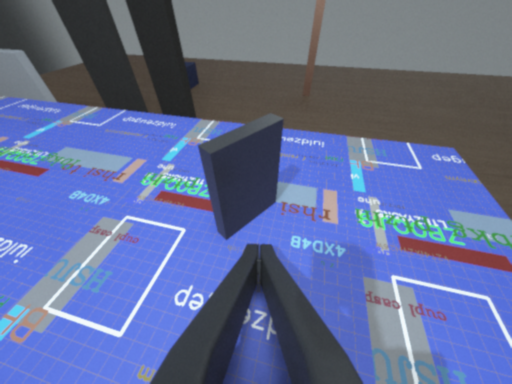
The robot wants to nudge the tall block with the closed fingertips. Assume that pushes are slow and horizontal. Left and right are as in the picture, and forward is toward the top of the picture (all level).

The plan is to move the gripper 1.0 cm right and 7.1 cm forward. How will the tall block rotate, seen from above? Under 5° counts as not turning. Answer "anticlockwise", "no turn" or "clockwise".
anticlockwise

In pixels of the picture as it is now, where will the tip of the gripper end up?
[268, 188]

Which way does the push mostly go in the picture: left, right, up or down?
up

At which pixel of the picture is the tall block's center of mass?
[247, 181]
